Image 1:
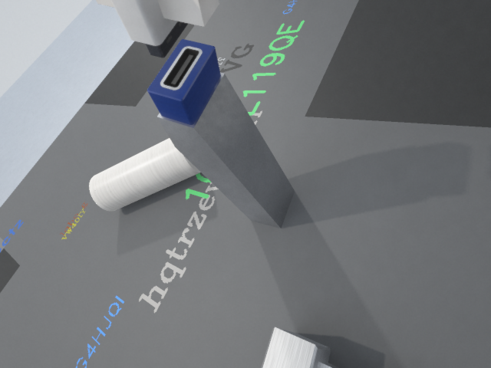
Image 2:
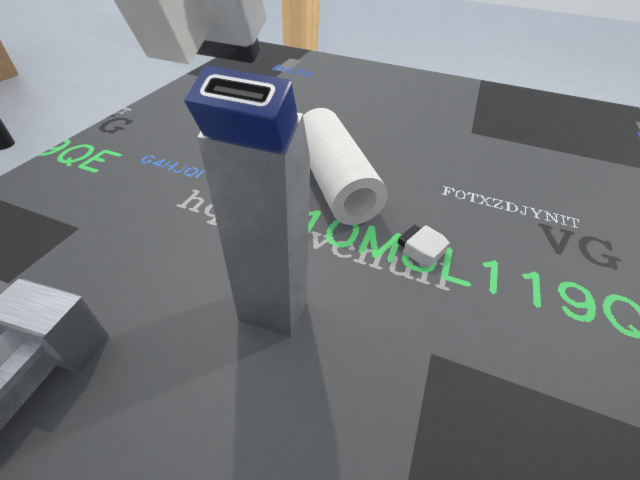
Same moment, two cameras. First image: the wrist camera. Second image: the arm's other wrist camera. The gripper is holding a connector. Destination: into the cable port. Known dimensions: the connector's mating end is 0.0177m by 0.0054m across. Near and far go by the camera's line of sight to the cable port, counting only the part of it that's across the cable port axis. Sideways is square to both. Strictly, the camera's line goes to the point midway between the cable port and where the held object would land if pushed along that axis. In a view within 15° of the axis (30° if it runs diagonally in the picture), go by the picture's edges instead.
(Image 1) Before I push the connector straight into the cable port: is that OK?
Yes. It's lined up and straight, so slide it straight in.
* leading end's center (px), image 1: (170, 37)
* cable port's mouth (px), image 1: (181, 67)
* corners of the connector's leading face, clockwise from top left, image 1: (176, 17), (191, 20), (164, 59), (149, 55)
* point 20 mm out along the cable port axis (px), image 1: (161, 11)
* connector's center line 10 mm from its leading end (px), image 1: (158, 5)
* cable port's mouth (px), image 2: (237, 89)
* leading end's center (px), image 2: (223, 50)
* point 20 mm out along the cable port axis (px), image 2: (210, 16)
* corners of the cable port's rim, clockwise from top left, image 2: (211, 76), (272, 87), (264, 103), (202, 92)
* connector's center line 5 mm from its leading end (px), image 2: (216, 31)
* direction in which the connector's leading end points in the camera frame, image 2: [0.08, 0.40, 0.91]
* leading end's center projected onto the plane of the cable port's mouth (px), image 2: (237, 89)
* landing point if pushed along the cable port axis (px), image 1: (181, 67)
